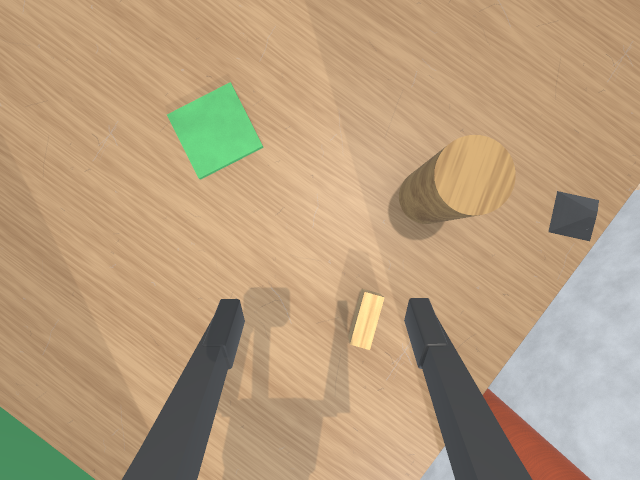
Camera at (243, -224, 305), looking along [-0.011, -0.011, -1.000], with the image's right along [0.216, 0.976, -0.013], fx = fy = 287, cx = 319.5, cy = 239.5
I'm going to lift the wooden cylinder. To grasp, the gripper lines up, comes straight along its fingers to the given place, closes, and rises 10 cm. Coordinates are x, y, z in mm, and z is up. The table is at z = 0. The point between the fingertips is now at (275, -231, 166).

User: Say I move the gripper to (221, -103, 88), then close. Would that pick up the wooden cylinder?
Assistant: Yes.

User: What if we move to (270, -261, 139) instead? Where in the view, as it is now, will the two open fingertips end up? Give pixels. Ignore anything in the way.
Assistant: (204, 301) and (339, 300)

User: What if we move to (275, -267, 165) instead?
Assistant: (171, 325) and (333, 324)

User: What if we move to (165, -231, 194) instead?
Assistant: (162, 51) and (364, 48)

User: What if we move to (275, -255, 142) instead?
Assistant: (212, 309) and (351, 309)
